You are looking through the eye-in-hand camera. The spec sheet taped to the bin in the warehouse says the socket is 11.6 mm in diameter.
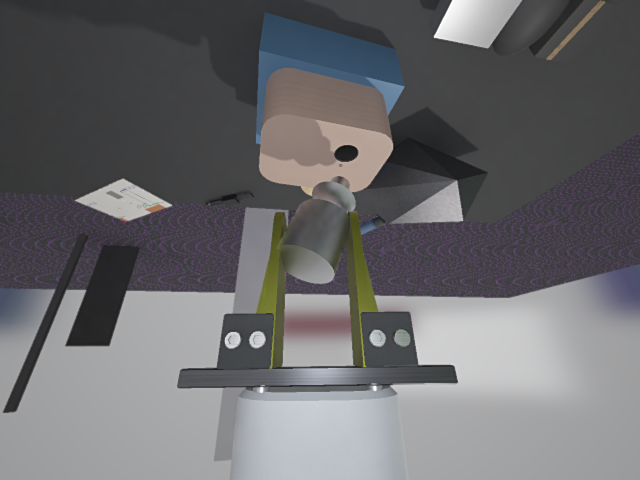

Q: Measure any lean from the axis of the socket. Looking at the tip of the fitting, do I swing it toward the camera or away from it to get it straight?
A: Toward

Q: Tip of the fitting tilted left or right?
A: Right

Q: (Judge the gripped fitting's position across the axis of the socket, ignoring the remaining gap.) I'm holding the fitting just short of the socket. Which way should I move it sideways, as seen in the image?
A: Right.

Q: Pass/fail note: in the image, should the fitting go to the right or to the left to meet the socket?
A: To the right

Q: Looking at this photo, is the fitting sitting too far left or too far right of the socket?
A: It's sitting too far left.

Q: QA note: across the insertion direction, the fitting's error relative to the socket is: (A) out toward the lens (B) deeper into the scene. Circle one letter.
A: B

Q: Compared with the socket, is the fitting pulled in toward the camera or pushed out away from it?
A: Pushed out

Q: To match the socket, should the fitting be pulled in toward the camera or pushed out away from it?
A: Pulled in
